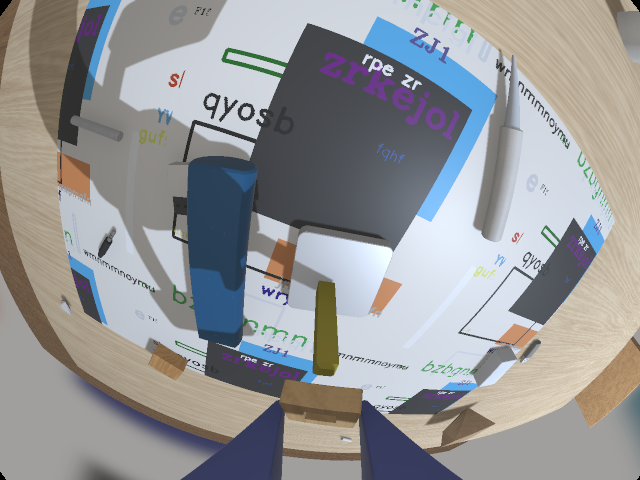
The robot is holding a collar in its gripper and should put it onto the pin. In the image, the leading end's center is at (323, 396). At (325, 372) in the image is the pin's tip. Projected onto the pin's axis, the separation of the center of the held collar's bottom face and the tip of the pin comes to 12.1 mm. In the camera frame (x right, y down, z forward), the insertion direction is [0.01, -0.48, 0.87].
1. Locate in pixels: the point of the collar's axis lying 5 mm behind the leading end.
(321, 407)
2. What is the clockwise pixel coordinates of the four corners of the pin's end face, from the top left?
(319, 368), (333, 369), (330, 376), (317, 375)
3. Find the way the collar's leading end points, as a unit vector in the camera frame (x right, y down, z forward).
[0.15, -0.59, 0.80]
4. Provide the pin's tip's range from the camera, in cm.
10.9 cm
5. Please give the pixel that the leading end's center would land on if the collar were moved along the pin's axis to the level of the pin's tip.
(323, 371)
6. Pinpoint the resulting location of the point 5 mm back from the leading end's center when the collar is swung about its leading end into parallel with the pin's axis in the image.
(323, 407)
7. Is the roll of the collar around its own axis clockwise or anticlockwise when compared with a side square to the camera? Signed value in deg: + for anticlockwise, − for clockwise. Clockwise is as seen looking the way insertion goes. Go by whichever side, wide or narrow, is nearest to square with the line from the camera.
3
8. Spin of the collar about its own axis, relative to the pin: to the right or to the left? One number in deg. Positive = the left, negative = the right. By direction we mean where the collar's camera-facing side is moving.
11
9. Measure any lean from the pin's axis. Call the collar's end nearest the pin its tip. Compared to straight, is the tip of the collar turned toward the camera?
Yes
